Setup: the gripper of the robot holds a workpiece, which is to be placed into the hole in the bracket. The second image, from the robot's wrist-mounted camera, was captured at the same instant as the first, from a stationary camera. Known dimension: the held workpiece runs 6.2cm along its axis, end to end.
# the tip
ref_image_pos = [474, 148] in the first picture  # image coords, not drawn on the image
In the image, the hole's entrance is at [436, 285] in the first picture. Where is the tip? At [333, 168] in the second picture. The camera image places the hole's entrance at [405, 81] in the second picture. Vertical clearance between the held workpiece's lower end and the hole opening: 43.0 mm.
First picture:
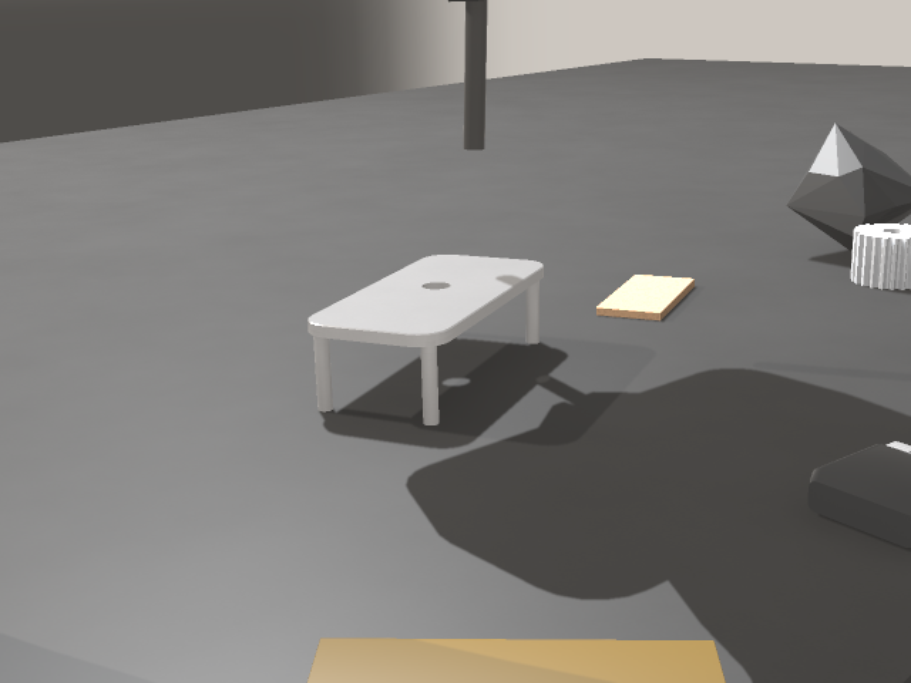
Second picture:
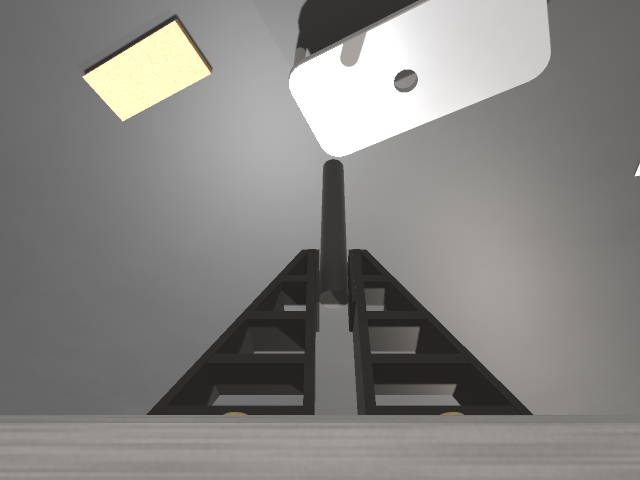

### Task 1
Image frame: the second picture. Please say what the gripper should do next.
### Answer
Tilt the workpiece's rear end 2.4 deg further from the camera, pivoting on its tip. Move the workpiece 34 mm to the right and 7 mm nearer to the camera. Then guide it straight in.
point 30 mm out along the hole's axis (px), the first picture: [433, 200]
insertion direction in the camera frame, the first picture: [0.03, 0.95, 0.30]
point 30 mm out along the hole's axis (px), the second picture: [417, 116]
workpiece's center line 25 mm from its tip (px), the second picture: [333, 210]
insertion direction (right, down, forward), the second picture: [0.01, -0.71, 0.71]
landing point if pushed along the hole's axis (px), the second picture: [331, 112]
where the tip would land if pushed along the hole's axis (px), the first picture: [476, 264]
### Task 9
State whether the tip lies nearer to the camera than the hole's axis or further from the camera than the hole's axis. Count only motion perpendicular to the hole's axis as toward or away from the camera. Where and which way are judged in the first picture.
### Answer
further
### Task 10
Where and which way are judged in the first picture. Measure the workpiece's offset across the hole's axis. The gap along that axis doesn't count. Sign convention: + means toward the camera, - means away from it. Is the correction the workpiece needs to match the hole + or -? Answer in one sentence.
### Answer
The correction is +.
